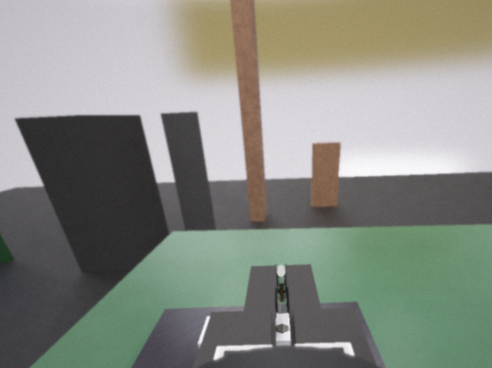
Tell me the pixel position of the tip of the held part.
(282, 328)

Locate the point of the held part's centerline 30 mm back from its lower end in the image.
(281, 281)

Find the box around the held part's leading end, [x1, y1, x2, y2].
[276, 324, 289, 332]

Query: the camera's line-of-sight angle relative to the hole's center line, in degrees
51°

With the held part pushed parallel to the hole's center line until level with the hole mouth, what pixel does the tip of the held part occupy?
(283, 331)

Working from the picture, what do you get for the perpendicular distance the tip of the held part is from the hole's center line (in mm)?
3.0 mm
